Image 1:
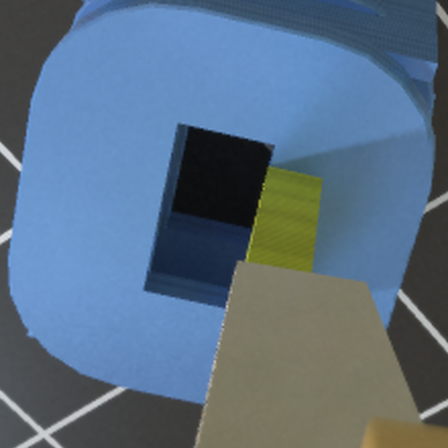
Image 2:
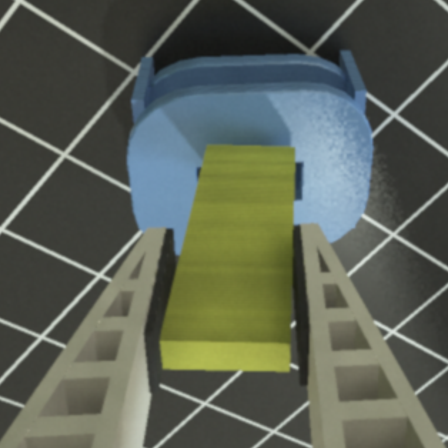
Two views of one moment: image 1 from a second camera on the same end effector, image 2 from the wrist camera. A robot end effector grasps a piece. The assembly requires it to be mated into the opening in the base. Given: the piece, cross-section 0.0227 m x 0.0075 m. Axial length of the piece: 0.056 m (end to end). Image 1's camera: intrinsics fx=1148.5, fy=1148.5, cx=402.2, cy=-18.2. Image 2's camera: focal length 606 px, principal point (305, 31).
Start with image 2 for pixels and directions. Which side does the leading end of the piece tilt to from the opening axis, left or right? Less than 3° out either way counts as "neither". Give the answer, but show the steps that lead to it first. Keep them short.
Leading end at (251, 157)
50 mm back along its center line: (229, 325)
If it were straight, that would be at (263, 324)
The difference has a component of 34.0 px left
At about 5.46 px/mm, that's 34.0 / 5.46 = 6.2 mm
Its rear end leans asin(6.2 / 50) = 7° that way, so its leading end points right
=> right
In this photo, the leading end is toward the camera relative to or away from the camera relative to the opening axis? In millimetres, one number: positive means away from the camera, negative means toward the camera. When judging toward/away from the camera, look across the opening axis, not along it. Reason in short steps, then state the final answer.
Image 2: leading end at (251, 157), opening at (250, 184)
Image 1: leading end at (277, 244), opening at (207, 220)
Let g be the gap along the axis, d the offset away from image 2's camera, and s the offset to the right in image 2
s ≈ 0.8 mm
In image 2 it looks -6.8 mm out along the axis: 0.64 g + 0.77 d = -6.8
In image 1 it looks 10.1 mm across the axis (right is positive): -1.0 d + 0.1 s = 10.1
Solving: g = 1.4 mm, d = -10.0 mm
=> -10.0
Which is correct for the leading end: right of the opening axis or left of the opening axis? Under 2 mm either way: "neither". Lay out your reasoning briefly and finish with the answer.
Leading end at (251, 157), opening at (250, 184)
Gap along the axis ≈ 1.6 mm
Pushed straight in, it lands at (251, 153)
Its miss has a component of 2.9 px right
Scale that way ≈ 3.8 px/mm
Offset = 2.9 / 3.8 = 0.8 mm
=> neither
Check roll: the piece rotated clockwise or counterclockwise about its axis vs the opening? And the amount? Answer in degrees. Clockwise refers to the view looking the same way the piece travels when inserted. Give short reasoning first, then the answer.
Across its leading end, its midline runs from (207, 156) to (295, 158)
Matched to the opening, that would run from (207, 156) to (295, 158)
So it's rolled about 0°
=> 0°
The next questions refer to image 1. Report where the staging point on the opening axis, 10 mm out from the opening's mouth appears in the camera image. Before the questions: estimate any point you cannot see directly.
(193, 265)
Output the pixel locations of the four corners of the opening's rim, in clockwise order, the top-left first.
(177, 122), (275, 145), (234, 310), (143, 290)
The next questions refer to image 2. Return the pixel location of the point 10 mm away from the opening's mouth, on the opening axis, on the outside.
(252, 210)
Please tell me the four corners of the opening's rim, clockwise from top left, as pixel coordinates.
(195, 167), (303, 161), (302, 200), (197, 206)
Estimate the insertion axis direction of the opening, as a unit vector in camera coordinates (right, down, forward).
[-0.12, -0.43, 0.89]
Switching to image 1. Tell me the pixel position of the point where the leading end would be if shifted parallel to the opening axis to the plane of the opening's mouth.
(278, 238)
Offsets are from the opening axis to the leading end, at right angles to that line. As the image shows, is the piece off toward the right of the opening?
Yes
